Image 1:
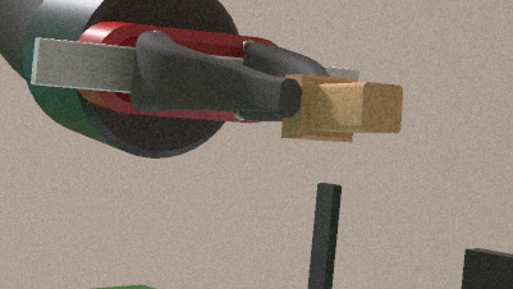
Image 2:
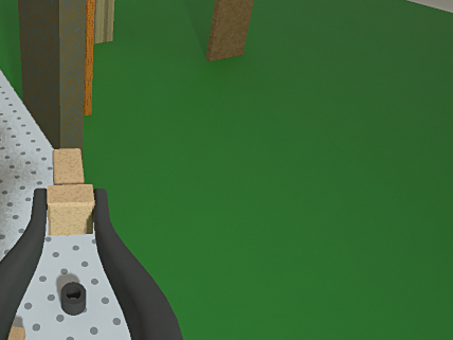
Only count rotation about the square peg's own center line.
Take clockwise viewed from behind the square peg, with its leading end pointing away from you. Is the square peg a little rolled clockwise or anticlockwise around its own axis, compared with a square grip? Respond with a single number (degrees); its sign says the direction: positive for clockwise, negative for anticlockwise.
0
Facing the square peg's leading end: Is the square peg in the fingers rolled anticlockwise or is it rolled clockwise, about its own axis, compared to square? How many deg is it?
0 degrees
